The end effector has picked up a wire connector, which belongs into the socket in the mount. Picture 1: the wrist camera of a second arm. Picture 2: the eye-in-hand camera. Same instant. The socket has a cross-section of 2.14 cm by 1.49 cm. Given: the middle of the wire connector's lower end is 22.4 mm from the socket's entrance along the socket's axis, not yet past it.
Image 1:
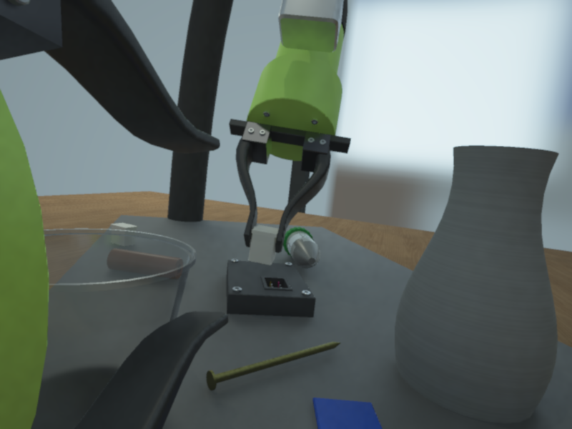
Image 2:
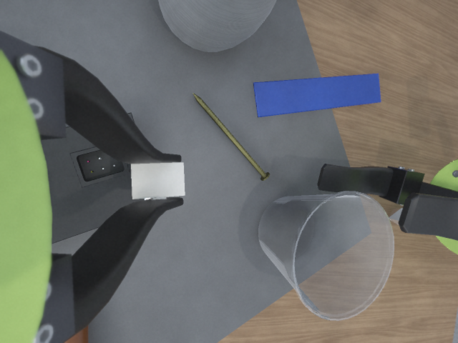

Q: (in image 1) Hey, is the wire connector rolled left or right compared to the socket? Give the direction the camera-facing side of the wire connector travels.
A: left
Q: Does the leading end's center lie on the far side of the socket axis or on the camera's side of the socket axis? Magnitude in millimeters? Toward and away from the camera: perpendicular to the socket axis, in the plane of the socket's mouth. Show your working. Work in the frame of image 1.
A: Leading end at [262, 259], socket at [276, 282]
Gap along the axis ≈ 22.4 mm
Pushed straight in, it lands at [258, 293]
Its miss has a component of 12.3 px towards the camera
Scale that way ≈ 0.49 px/mm
Offset = 12.3 / 0.49 = 25.1 mm
Answer: 25.1 mm to the camera's side
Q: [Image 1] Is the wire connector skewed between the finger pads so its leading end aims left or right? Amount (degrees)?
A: 0°
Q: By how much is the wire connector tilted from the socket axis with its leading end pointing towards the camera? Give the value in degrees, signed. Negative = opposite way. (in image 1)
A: 0
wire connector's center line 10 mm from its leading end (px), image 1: [264, 244]
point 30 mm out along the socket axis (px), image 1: [280, 241]
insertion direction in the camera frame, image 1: [-0.11, 0.99, 0.13]
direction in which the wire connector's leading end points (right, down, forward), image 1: [-0.17, 0.98, 0.12]
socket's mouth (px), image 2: [101, 163]
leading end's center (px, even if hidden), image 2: [154, 179]
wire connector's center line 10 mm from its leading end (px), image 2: [156, 179]
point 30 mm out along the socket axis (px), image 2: [95, 165]
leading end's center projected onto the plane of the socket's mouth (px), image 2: [150, 176]
